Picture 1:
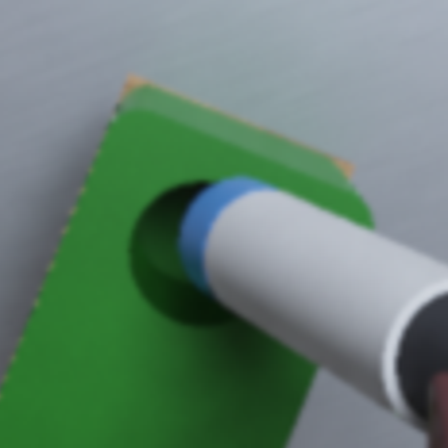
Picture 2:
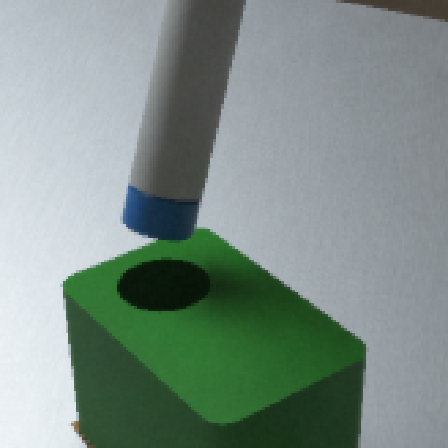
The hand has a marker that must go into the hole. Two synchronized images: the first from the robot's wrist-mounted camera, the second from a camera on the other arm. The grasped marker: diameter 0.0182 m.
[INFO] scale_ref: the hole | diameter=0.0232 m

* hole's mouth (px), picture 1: [201, 253]
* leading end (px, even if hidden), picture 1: [234, 237]
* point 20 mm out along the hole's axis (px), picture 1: [203, 279]
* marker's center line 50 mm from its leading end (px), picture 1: [398, 326]
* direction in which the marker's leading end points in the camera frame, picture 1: [-0.35, -0.02, 0.94]
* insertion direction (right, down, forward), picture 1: [0.02, 0.04, 1.00]
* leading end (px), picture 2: [156, 230]
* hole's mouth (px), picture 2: [164, 284]
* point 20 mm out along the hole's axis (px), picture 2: [160, 215]
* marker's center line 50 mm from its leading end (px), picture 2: [199, 31]
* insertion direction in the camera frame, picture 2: [0.07, 0.79, 0.61]
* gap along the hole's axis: 11.8 mm
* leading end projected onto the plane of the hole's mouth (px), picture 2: [159, 269]
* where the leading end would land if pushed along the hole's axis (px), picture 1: [231, 224]
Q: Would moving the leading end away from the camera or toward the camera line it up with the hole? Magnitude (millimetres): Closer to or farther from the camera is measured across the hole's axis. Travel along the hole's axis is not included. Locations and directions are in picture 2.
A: toward, 6.6 mm
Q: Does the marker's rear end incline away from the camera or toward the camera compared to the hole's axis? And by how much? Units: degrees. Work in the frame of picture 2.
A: away, 16 degrees
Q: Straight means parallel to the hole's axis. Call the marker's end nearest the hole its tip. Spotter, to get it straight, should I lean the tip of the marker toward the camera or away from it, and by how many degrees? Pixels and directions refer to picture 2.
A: Away from the camera, 16°
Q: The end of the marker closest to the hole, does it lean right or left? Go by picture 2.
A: It leans left.
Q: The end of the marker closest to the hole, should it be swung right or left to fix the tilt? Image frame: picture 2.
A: It should be swung right.
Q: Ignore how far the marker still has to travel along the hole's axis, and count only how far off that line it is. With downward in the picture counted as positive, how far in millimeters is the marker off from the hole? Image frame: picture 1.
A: -4.7 mm
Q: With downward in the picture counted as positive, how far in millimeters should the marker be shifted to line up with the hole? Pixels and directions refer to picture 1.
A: +4.7 mm
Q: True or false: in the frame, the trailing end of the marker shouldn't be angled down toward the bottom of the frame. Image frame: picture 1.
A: True
